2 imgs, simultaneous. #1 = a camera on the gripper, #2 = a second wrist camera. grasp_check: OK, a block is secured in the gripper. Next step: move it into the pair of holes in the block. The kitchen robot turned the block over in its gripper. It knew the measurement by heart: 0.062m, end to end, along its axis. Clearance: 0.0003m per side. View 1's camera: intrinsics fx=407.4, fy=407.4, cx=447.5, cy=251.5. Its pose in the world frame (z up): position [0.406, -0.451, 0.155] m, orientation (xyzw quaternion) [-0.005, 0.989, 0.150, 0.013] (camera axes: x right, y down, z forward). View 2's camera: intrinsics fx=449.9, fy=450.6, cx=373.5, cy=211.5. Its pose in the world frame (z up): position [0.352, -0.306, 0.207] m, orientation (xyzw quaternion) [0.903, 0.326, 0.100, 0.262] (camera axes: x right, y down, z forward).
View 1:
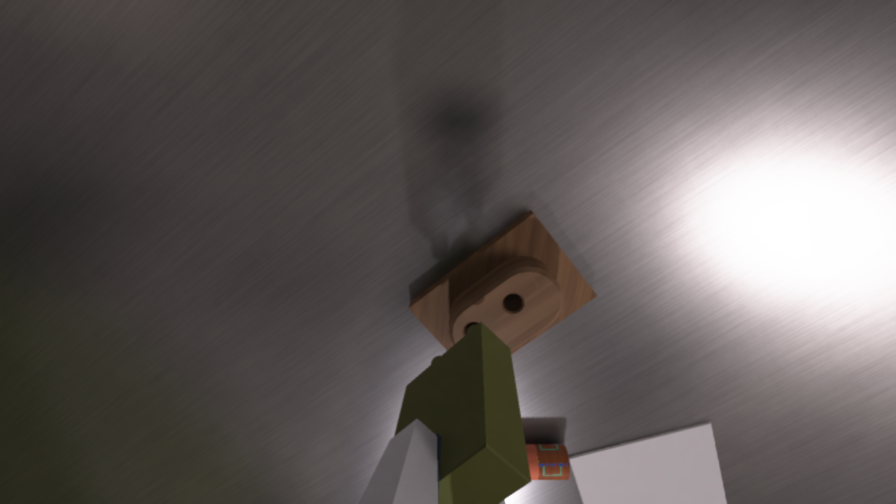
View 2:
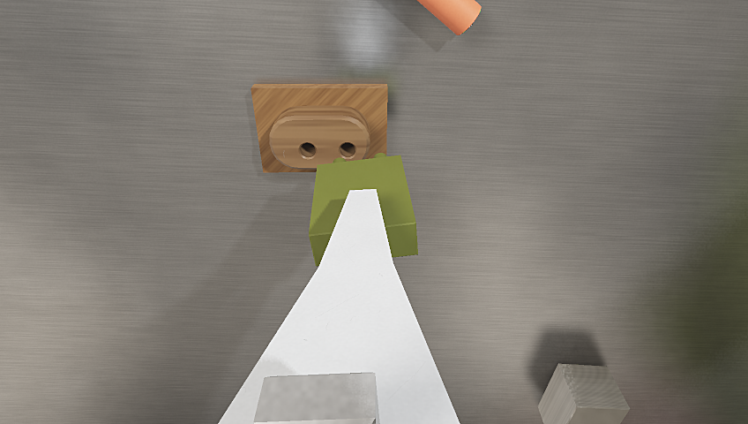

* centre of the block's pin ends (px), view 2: (360, 161)
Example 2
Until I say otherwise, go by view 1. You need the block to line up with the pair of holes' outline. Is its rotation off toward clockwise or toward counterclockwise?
It's off toward counterclockwise.
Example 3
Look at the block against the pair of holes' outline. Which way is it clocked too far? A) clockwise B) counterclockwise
B
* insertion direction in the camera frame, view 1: [0.03, -0.30, 0.95]
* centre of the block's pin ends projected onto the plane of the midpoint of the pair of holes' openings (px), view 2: (360, 154)
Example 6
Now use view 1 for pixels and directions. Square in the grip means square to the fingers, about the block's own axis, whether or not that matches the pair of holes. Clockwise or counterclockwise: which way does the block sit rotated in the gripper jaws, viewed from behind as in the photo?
Counterclockwise
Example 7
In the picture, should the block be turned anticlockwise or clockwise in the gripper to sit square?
clockwise
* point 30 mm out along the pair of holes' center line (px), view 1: (500, 363)
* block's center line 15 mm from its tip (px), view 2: (361, 177)
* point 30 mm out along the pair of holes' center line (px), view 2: (321, 182)
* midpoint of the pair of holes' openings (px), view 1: (492, 317)
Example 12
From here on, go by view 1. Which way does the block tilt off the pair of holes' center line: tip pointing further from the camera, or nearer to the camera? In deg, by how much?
1 deg nearer
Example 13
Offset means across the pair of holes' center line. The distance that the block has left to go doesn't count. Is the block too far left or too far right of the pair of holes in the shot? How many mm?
Left, 13.2 mm
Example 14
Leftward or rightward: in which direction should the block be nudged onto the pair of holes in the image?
Rightward
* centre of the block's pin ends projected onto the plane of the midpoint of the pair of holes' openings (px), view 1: (458, 337)
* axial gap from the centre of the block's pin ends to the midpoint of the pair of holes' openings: 7.4 mm
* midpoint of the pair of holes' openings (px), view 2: (327, 150)
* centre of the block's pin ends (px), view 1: (458, 347)
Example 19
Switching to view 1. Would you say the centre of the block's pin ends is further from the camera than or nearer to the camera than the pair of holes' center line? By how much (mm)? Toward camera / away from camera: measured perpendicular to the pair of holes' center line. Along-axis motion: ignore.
6.9 mm further
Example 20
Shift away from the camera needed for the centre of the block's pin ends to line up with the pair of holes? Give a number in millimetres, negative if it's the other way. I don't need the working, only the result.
-6.9
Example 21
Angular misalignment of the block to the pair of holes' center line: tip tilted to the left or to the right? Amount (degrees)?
2 deg right
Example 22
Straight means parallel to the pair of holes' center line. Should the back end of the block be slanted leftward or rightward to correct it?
It should be slanted rightward.
